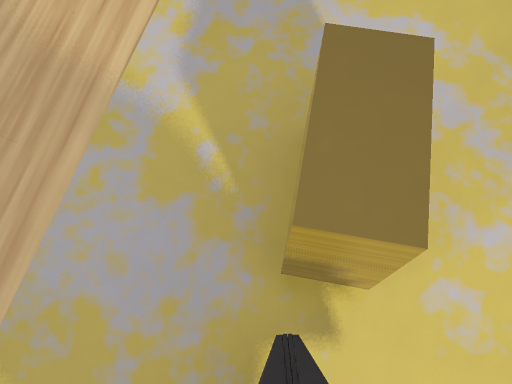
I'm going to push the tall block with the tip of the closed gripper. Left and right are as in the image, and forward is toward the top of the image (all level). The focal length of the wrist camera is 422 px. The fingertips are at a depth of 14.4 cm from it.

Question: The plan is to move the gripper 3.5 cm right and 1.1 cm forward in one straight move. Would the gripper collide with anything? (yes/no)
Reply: no

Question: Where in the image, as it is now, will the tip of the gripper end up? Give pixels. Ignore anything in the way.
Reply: (384, 307)

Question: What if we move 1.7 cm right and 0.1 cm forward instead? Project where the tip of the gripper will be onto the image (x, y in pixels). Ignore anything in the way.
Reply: (336, 336)
